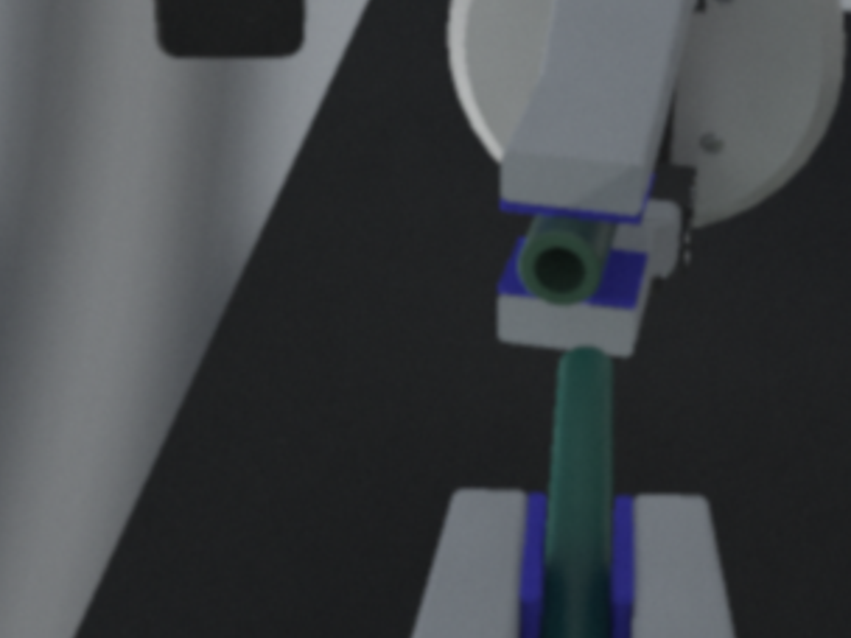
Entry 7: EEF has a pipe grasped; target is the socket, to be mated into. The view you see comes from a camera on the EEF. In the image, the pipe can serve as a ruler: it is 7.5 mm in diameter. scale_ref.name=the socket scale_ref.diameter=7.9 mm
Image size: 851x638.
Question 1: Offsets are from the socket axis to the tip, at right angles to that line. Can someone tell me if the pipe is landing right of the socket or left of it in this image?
It's landing right of it.
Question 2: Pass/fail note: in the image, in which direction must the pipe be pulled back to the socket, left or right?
Left
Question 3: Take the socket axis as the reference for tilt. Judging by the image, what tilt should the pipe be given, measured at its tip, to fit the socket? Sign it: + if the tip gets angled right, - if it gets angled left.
8°
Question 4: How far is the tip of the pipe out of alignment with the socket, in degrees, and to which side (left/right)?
8 degrees, left
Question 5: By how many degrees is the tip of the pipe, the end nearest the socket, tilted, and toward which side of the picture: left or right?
8° to the left
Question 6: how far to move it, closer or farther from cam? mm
closer, 5.7 mm
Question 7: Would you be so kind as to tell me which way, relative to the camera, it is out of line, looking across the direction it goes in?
Away from the camera
